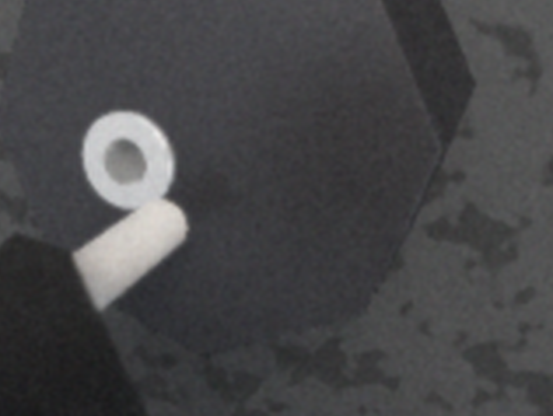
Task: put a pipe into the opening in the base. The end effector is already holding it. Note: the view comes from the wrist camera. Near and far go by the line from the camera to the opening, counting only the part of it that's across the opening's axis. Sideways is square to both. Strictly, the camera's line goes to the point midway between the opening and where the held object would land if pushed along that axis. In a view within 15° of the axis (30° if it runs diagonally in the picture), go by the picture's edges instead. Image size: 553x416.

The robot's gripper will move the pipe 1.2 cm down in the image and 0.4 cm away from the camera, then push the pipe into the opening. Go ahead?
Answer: No. That move goes the wrong way. Shift the pipe 1.2 cm up in the image and 0.4 cm away from the camera. Then guide it straight in.
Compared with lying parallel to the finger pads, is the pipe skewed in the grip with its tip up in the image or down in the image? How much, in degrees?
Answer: 2° up
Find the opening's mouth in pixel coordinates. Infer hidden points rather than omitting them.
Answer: (124,162)
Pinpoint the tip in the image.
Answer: (162,224)
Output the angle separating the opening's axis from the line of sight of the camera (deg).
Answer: 34
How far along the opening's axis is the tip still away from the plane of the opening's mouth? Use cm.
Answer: 0.6 cm
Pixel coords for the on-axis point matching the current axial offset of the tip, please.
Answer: (104,172)
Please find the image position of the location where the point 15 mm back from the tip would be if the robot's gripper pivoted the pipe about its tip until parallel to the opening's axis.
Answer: (113,258)
